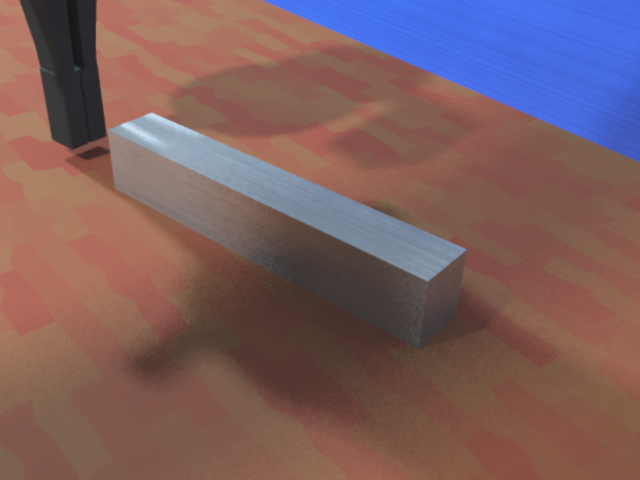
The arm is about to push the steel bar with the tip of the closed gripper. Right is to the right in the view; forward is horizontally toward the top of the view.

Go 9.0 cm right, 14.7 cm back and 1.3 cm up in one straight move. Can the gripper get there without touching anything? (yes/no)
no
